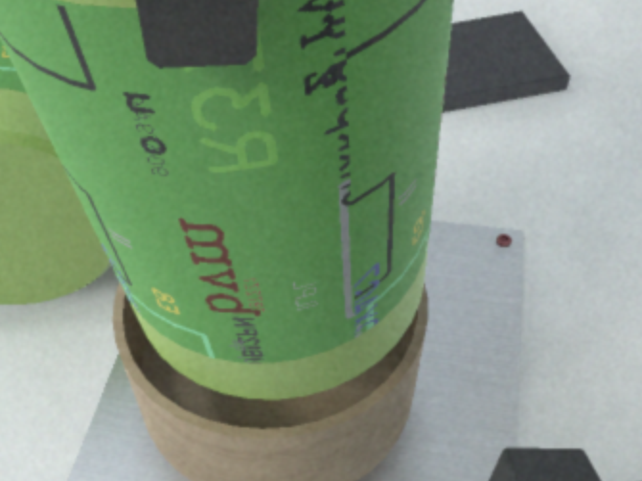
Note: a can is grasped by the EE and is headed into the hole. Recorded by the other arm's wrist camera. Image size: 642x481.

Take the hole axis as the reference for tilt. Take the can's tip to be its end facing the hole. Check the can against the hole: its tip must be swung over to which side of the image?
Left
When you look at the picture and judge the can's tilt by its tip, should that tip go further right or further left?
The tip should go further left.
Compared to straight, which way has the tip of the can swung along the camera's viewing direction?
Away from the camera
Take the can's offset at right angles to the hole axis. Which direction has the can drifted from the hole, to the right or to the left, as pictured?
It has drifted to the right.
